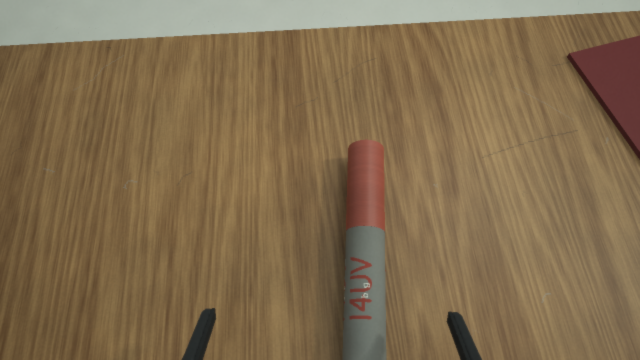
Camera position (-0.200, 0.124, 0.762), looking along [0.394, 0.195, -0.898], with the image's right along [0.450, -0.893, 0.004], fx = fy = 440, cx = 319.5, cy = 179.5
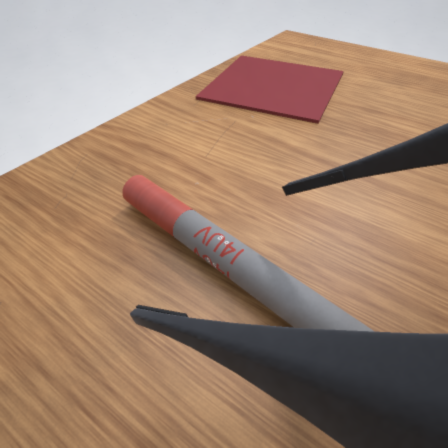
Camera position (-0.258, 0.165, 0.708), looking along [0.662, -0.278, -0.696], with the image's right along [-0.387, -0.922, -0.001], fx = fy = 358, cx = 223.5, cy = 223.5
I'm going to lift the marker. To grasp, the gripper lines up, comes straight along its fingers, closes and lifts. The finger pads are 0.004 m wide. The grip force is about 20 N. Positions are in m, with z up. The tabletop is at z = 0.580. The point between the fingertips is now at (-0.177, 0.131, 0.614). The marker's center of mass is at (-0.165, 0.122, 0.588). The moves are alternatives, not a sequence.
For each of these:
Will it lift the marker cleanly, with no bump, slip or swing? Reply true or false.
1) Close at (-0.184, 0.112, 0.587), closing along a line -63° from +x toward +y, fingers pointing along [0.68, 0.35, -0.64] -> true
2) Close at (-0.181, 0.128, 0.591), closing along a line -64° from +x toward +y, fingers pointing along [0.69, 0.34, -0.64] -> true
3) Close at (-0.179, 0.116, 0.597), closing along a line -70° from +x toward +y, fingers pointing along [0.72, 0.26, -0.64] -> false
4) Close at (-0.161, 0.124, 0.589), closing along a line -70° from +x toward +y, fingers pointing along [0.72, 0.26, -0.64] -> true
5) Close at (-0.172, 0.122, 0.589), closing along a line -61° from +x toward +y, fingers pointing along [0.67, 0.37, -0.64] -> true
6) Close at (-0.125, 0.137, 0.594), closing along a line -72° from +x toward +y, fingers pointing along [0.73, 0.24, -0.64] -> false
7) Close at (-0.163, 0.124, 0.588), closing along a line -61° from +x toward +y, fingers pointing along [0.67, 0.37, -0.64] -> true
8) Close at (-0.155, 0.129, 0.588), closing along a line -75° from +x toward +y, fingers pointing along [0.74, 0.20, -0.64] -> true
